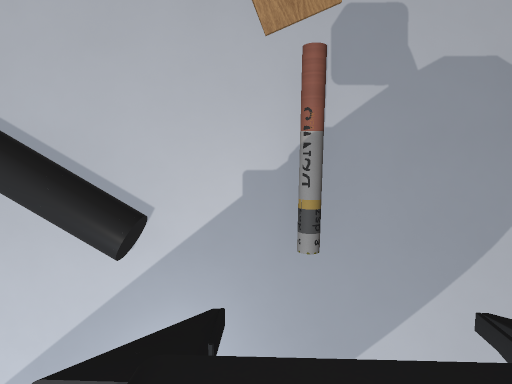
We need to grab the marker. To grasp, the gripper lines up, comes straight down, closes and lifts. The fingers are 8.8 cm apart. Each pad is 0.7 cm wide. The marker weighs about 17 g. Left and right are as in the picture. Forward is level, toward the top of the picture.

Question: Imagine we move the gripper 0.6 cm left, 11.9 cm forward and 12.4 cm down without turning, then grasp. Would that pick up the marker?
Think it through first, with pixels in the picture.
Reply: Open fingertips: (240, 65) and (370, 62)
Their height above the table: 0.5 cm
Way in: clear.
The fingers overlap it by 1.1 cm from their tips.
Width at the pads: 1.6 cm
Once gripped, the pads press on it head-on.
Weight: about 17 g
Center of mass: (311, 151), 5.9 cm horizontally from the middle of where it's gripped
The pads can hold that.
Answer: Yes

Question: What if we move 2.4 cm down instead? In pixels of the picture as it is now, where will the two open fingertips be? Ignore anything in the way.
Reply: (232, 290) and (441, 293)
